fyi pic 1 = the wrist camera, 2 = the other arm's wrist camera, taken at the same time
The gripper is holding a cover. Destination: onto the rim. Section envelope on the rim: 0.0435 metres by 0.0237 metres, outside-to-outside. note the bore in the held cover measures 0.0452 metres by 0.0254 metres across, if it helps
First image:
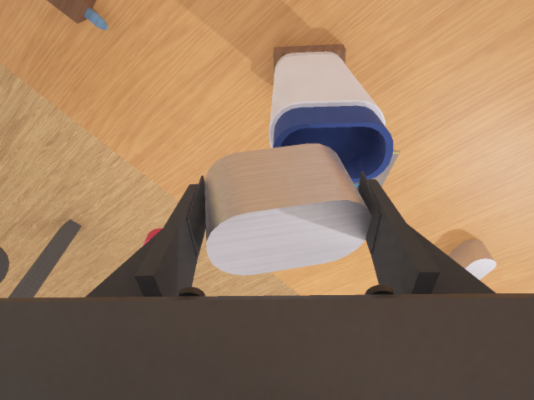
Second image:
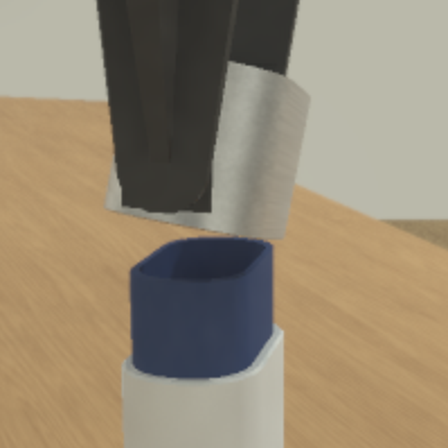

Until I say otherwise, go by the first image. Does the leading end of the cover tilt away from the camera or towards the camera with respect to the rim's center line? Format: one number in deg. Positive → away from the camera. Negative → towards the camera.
-11
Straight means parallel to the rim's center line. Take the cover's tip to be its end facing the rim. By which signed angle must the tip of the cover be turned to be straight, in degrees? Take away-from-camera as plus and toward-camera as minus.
+11°
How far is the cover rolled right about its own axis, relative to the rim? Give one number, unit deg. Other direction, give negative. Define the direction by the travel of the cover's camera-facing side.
0
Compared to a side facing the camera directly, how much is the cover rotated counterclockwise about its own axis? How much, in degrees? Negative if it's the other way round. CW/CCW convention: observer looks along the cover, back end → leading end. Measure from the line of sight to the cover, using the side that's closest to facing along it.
-11
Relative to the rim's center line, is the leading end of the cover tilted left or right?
left
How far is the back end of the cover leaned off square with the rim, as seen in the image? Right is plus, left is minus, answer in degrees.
10°
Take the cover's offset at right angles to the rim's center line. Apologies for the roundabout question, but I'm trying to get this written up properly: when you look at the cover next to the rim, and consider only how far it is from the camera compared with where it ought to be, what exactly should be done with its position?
Move it closer to the camera
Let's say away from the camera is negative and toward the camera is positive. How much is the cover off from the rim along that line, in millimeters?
-1.9 mm
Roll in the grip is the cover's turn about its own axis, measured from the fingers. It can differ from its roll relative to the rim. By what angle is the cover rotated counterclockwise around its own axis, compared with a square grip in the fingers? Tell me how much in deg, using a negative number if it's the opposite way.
-1
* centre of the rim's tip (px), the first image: [332, 154]
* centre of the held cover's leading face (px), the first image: [274, 181]
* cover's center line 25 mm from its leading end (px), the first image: [289, 235]
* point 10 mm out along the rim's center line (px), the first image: [335, 167]
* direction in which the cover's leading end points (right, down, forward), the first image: [-0.16, -0.68, 0.72]
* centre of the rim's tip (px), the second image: [204, 257]
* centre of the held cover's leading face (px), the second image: [198, 225]
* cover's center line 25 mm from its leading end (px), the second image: [224, 88]
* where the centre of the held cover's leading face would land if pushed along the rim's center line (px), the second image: [199, 282]
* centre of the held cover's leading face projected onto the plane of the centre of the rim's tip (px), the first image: [274, 166]
